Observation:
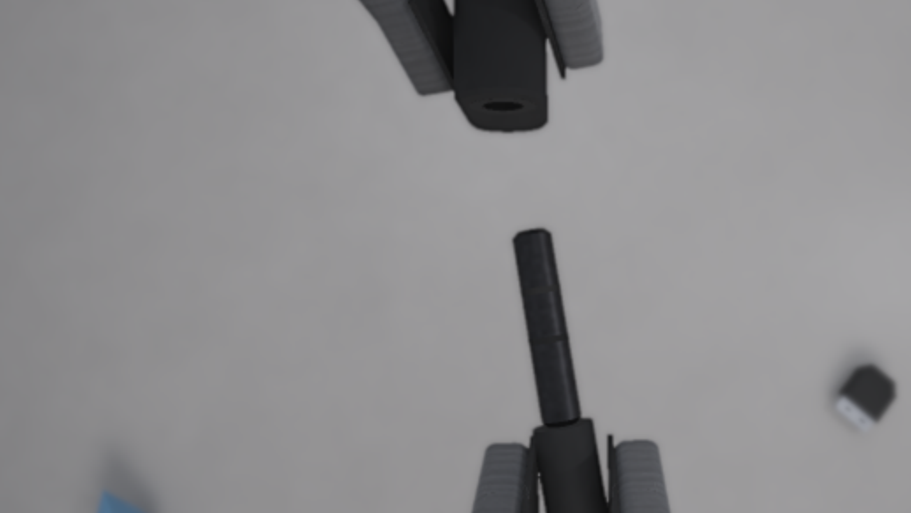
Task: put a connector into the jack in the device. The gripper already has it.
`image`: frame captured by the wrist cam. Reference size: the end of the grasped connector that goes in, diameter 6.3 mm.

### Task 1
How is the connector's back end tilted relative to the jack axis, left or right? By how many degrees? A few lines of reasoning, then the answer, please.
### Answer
Tip at [530, 230]
30 mm back along its center line: [562, 424]
If it were straight, that would be at [534, 426]
The difference has a component of 27.9 px right
At about 6.58 px/mm, that's 27.9 / 6.58 = 4.2 mm
Its back end leans asin(4.2 / 30) = 8° that way, so its tip points left
Final answer: right, 8 degrees
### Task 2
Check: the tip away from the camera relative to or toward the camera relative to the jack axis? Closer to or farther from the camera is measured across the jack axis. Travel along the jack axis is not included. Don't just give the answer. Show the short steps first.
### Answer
Tip at [530, 230], jack at [503, 106]
Gap along the axis ≈ 20.7 mm
Pushed straight in, it lands at [528, 99]
Its miss has a component of 6.8 px toward the camera
Scale that way ≈ 1.48 px/mm
Offset = 6.8 / 1.48 = 4.6 mm
Final answer: toward
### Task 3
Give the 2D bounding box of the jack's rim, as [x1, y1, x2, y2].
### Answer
[482, 101, 523, 110]
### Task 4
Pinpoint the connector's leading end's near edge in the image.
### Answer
[530, 228]
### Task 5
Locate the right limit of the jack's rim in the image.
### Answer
[523, 106]
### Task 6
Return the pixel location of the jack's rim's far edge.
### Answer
[503, 110]
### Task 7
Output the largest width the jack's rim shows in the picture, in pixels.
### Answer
41 px
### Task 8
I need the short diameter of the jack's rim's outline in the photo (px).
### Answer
10 px
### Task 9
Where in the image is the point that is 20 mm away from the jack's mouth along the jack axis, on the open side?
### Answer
[504, 228]
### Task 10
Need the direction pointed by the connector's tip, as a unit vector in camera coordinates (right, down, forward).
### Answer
[-0.17, -0.98, 0.10]
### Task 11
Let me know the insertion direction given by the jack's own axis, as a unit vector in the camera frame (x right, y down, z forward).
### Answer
[-0.02, -1.00, 0.07]
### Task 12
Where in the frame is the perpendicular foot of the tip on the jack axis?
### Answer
[505, 232]
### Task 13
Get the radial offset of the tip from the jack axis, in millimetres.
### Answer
6.2 mm
